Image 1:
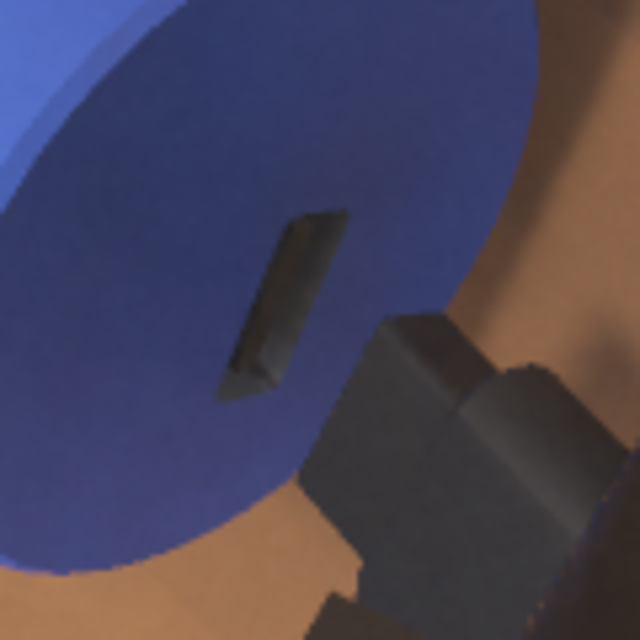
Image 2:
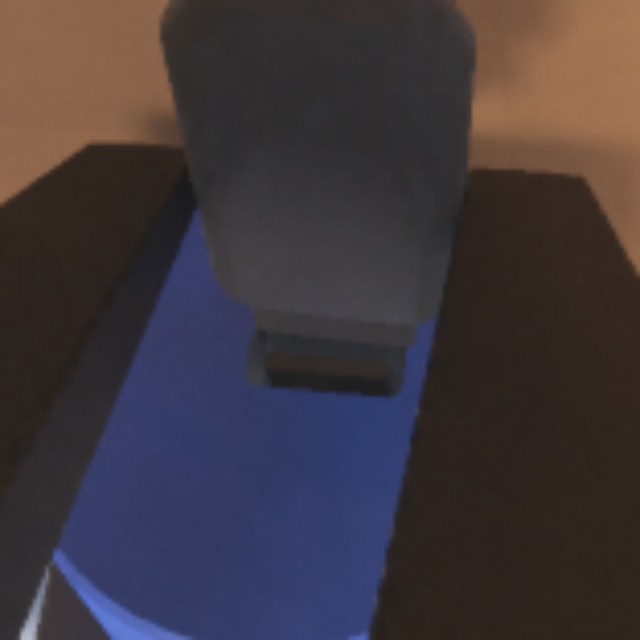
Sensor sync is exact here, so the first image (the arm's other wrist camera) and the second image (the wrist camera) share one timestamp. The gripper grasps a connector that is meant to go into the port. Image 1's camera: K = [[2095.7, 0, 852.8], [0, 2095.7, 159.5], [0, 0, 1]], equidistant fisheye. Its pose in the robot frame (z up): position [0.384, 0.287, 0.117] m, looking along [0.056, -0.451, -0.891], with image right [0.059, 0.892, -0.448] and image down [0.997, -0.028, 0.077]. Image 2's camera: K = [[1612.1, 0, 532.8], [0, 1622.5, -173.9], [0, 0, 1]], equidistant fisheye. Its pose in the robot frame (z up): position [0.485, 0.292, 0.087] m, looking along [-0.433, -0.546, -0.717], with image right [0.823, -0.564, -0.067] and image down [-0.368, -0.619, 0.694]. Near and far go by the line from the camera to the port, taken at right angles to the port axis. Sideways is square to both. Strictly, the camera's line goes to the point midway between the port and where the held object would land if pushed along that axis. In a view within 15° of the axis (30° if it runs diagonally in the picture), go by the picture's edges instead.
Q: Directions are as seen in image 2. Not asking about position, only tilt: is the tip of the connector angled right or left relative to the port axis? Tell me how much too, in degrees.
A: Left, 3°
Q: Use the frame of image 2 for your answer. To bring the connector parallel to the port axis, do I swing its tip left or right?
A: Right
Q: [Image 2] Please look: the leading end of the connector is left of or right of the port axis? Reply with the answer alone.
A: Right
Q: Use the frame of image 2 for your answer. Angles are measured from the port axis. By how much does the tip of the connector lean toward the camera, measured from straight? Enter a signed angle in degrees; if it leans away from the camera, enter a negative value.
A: -6°
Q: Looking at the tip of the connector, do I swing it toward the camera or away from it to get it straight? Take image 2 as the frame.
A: Toward
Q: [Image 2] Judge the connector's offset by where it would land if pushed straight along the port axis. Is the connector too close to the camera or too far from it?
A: Too far
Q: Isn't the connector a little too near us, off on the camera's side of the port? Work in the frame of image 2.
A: No
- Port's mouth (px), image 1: [282, 307]
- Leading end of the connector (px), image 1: [366, 397]
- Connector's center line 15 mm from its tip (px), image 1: [528, 573]
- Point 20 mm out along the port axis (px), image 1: [521, 511]
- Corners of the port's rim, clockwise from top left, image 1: [288, 217], [355, 207], [277, 390], [210, 406]
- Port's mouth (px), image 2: [326, 360]
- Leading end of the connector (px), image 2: [338, 309]
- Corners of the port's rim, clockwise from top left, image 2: [254, 323], [409, 335], [401, 398], [242, 384]
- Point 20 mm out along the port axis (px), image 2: [297, 239]
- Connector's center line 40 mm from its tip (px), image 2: [317, 43]
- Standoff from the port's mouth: 7.2 mm
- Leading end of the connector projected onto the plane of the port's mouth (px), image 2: [347, 349]
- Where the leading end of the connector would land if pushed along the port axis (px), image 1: [286, 327]
